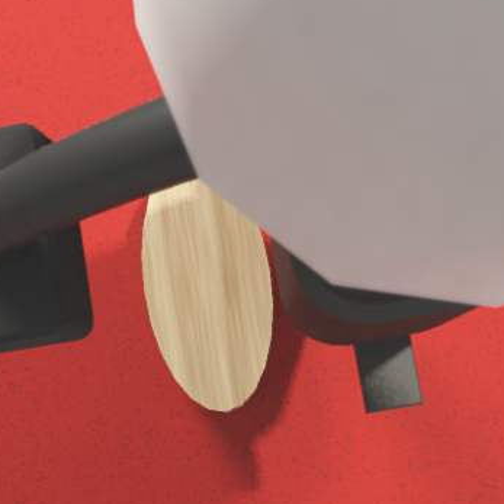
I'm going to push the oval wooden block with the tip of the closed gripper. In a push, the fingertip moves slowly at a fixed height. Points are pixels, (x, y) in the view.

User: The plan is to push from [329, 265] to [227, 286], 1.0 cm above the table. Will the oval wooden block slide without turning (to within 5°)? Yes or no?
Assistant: Yes
